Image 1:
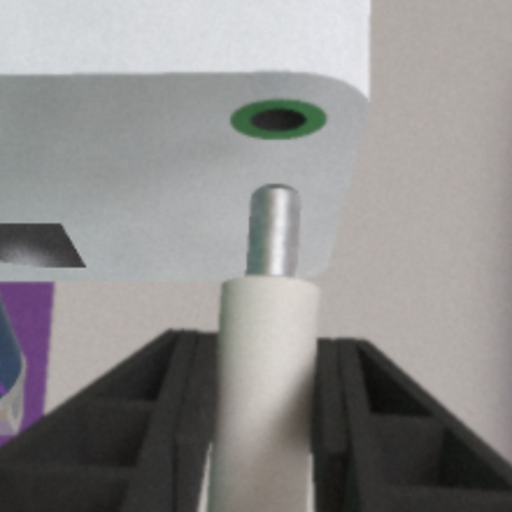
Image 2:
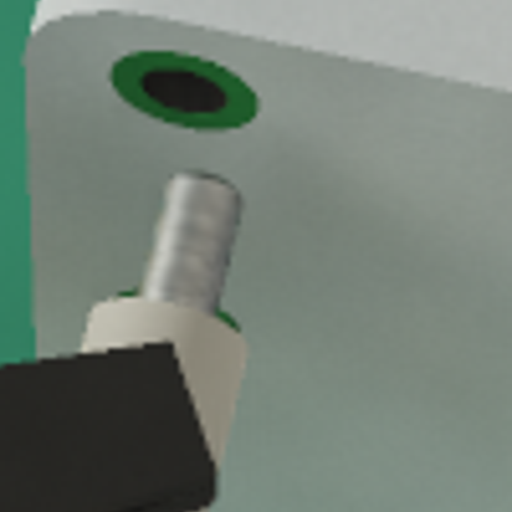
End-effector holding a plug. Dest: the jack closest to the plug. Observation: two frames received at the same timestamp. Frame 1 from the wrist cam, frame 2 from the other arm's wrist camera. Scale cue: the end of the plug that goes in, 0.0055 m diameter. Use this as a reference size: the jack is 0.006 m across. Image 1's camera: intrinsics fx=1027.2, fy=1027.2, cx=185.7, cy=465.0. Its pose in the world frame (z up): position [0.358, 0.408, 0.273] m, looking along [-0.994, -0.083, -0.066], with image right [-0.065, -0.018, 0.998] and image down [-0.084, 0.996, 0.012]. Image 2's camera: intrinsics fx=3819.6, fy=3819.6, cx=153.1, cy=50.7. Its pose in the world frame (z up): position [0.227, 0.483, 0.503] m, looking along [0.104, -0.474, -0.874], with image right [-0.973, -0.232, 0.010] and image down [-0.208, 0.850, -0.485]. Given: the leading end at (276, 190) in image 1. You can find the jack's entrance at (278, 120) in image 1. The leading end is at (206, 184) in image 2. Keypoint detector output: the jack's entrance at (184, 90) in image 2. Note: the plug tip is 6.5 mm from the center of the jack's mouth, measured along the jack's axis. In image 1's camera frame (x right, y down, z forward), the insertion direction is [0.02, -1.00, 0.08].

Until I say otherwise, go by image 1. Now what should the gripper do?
Swing the plug's back end 3° to the right, pivoting on its leading end. Move the plug 3.1 mm nearer to the camera. Then push it straight in.
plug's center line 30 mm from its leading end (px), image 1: (259, 463)
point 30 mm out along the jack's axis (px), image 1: (275, 399)
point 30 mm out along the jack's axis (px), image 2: (77, 491)
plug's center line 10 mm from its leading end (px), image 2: (172, 319)
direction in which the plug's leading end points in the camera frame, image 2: [0.23, -0.87, 0.43]
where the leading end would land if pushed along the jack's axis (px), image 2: (228, 100)
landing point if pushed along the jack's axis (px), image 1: (277, 131)
